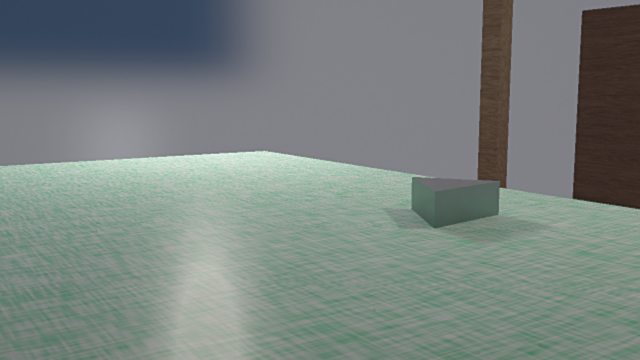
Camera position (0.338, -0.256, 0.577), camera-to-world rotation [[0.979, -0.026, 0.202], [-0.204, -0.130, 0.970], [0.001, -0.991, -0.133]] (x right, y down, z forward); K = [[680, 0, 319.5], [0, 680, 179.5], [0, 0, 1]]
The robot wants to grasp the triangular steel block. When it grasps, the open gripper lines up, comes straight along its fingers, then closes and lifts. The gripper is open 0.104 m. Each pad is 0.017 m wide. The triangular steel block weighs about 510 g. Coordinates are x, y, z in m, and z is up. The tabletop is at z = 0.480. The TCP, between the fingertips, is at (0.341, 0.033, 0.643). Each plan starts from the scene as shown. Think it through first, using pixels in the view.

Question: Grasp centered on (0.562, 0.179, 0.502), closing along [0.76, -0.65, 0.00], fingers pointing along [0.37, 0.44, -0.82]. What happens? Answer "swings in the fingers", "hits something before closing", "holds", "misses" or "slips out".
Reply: Open fingertips: (436, 191) and (585, 202)
Their height above the table: 0.022 m
Way in: a finger hits the triangular steel block at (429, 187).
Answer: hits something before closing

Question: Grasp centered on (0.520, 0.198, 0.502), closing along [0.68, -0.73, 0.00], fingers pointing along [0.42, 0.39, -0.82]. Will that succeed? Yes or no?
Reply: Open fingertips: (377, 187) and (511, 200)
Their height above the table: 0.022 m
Way in: clear.
The fingers overlap it by 0.011 m from their tips.
They meet a corner or a slope.
That's too steep for friction to hold.
Answer: No
